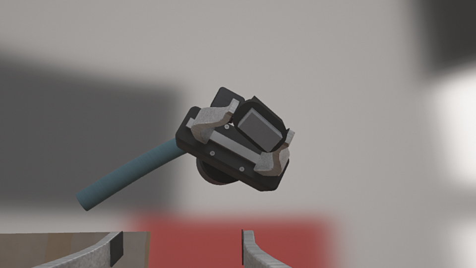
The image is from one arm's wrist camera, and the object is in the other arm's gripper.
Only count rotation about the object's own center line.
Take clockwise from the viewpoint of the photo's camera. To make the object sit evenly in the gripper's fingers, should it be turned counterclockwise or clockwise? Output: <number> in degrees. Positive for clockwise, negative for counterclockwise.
-12
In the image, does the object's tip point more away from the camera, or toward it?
toward
